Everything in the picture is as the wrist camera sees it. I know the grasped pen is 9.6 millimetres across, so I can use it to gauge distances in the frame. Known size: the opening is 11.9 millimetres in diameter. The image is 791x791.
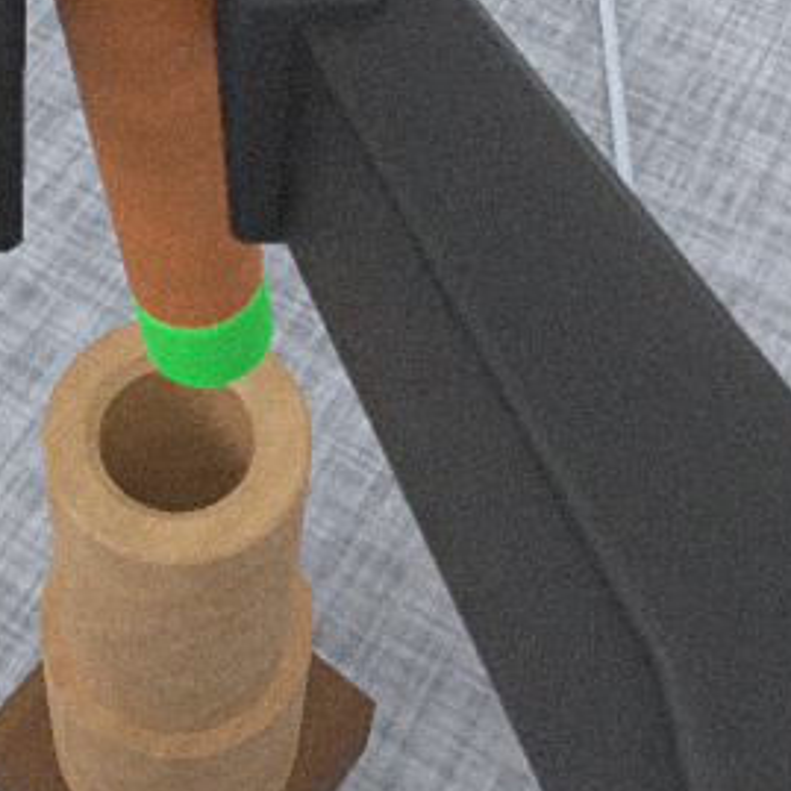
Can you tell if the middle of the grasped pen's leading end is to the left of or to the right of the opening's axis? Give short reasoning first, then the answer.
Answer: Lower end at (209, 335), opening at (176, 431)
Gap along the axis ≈ 7.8 mm
Pushed straight in, it lands at (207, 388)
Its miss has a component of 30.3 px to the right
Scale that way ≈ 13.19 px/mm
Offset = 30.3 / 13.19 = 2.3 mm
Answer: Right

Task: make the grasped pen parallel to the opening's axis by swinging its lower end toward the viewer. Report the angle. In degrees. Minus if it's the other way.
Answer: 0

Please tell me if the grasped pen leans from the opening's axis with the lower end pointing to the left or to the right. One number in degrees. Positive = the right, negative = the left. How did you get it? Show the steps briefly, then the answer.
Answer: Lower end at (209, 335)
30 mm back along its center line: (156, 83)
If it were straight, that would be at (216, 79)
The difference has a component of 60.2 px to the left
At about 16.36 px/mm, that's 60.2 / 16.36 = 3.7 mm
Its upper end leans asin(3.7 / 30) = 7° that way, so its lower end points to the right
Answer: 7

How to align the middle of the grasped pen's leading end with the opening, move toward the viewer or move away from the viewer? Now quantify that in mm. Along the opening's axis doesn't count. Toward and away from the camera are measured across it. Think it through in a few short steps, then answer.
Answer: Lower end at (209, 335), opening at (176, 431)
Gap along the axis ≈ 7.8 mm
Pushed straight in, it lands at (207, 388)
Its miss has a component of 43.4 px away from the viewer
Scale that way ≈ 12.03 px/mm
Offset = 43.4 / 12.03 = 3.6 mm
Answer: 3.6 mm toward
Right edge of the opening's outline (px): (255, 433)
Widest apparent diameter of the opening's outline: 158 px
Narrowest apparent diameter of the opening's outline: 144 px
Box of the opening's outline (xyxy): [98, 360, 255, 505]
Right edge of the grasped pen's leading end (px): (260, 333)
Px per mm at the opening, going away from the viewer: 12.2
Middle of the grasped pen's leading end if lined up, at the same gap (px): (176, 378)
